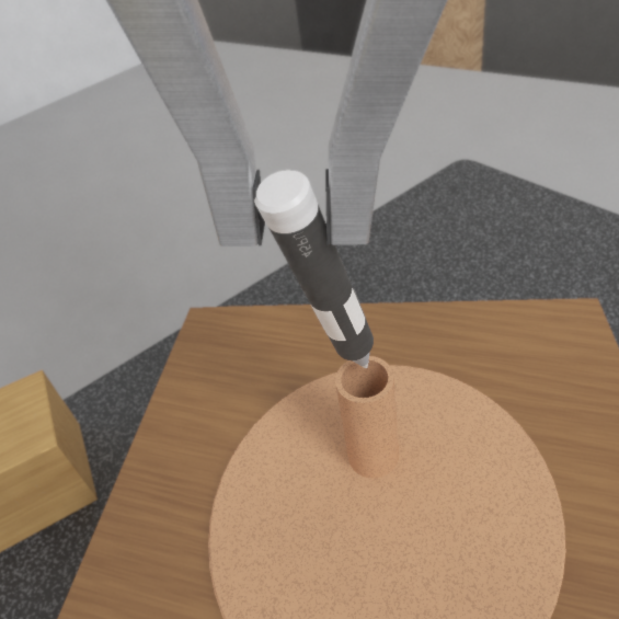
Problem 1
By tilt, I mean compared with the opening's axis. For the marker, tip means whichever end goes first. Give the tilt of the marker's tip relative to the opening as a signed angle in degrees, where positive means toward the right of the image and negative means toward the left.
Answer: +9.3°
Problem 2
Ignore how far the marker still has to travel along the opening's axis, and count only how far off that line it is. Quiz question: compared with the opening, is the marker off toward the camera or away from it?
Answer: Away from it
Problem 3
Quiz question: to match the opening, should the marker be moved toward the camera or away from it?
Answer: Toward it
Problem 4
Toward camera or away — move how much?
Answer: 3 mm toward the camera.
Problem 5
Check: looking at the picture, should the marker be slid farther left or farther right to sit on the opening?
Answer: Farther left
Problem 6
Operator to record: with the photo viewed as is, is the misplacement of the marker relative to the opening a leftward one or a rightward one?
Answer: Rightward
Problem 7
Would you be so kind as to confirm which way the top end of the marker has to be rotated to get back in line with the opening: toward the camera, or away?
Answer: Away
